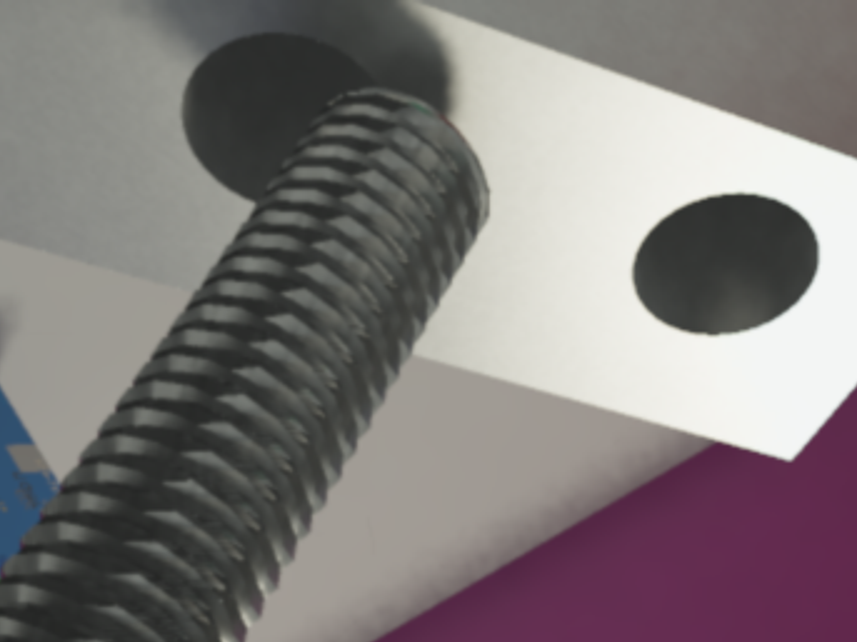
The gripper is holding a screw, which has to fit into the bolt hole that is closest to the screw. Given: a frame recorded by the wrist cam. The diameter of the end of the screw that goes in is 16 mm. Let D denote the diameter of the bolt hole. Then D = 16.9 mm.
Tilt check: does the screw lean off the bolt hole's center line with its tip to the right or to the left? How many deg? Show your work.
Tip at [403, 170]
30 mm back along its center line: [235, 434]
If it were straight, that would be at [392, 458]
The difference has a component of 158.3 px to the left
At about 14.29 px/mm, that's 158.3 / 14.29 = 11.1 mm
Its tail end leans asin(11.1 / 30) = 22° that way, so its tip points to the right
Answer: 22° right
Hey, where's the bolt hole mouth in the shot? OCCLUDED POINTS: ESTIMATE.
[288, 127]
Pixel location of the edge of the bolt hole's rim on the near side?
[290, 33]
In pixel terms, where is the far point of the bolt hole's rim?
[285, 210]
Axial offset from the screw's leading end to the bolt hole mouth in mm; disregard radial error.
2.9 mm
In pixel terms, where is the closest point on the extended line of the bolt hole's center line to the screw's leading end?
[285, 151]
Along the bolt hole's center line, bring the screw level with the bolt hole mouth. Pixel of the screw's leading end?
[404, 147]
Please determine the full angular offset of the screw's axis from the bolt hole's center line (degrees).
22
